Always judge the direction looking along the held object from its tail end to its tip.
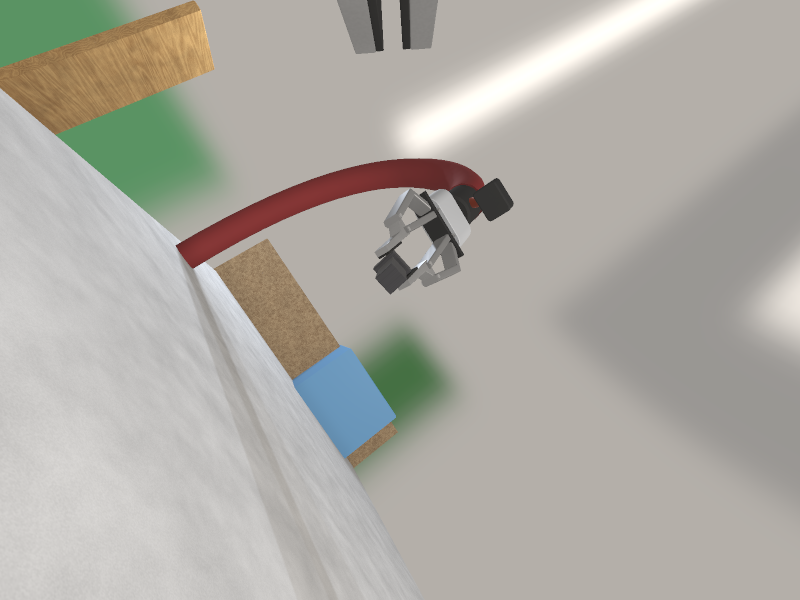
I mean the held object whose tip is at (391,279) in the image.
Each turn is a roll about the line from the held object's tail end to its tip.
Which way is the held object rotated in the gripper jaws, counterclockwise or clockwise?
Clockwise
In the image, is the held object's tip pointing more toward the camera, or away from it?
Toward
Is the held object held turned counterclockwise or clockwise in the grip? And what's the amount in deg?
Clockwise, 10°
